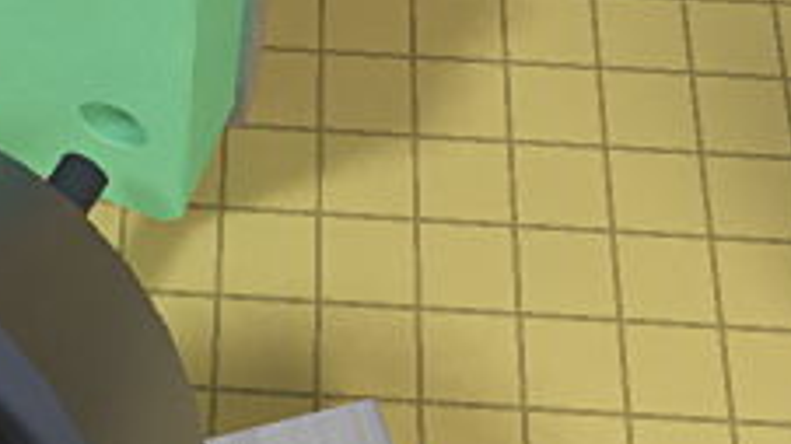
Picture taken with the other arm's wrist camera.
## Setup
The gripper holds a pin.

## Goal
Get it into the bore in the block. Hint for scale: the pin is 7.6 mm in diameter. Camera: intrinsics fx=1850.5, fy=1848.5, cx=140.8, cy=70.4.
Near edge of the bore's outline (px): (120, 110)
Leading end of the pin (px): (85, 169)

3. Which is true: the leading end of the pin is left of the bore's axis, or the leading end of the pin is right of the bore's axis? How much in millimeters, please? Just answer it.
0.6 mm left
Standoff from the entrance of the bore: 6.6 mm
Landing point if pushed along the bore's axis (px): (104, 132)
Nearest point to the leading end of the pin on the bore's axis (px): (94, 163)

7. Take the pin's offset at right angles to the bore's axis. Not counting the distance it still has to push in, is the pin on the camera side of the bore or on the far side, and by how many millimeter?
On the far side, 3.1 mm.

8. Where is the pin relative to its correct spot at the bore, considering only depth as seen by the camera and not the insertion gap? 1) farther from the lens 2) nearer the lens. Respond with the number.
1
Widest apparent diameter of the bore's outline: 71 px
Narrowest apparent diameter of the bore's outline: 33 px
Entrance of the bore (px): (112, 125)
